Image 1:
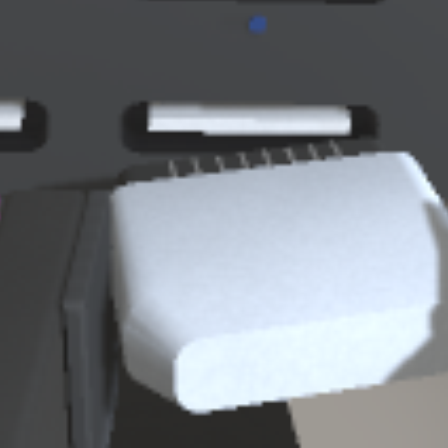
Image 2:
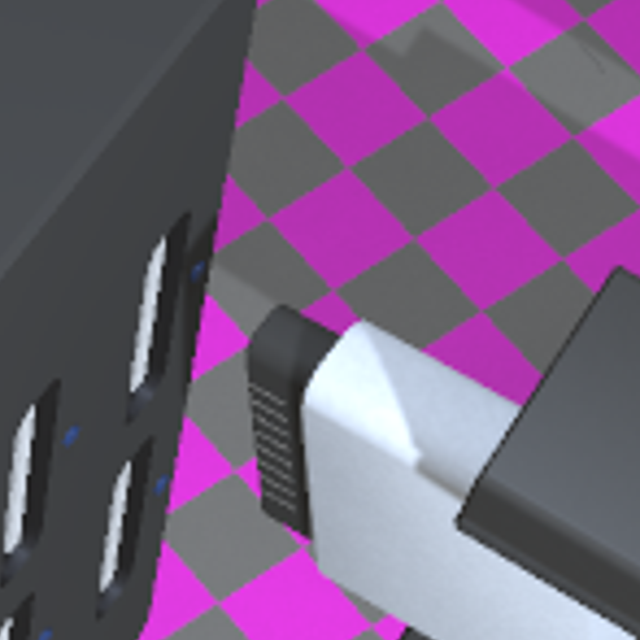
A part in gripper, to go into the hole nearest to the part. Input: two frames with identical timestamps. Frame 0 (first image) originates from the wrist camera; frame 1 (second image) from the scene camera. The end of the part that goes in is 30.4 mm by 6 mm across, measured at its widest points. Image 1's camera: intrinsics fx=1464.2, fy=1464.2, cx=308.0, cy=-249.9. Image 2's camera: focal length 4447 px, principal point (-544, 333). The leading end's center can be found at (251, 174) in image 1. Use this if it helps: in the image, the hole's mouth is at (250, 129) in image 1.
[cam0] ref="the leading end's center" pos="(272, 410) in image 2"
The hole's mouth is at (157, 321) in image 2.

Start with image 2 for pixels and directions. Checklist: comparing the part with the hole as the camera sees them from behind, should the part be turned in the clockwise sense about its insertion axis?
Yes

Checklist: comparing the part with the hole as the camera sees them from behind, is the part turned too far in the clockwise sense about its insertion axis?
No

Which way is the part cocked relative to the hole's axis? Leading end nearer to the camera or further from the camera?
further

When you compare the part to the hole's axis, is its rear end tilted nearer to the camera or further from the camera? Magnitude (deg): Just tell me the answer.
8.1° nearer

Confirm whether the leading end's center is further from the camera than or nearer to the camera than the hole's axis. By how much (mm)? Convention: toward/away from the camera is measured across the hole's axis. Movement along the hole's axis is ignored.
0 mm
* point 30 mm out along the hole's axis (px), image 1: (268, 279)
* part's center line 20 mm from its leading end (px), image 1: (290, 272)
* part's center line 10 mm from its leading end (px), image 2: (370, 466)
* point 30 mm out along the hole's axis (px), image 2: (457, 497)
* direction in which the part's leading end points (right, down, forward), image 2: [-0.75, -0.47, 0.47]
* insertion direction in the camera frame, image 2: [-0.79, -0.50, 0.34]
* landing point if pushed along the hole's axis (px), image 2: (147, 336)
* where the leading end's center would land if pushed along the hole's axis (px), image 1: (245, 118)
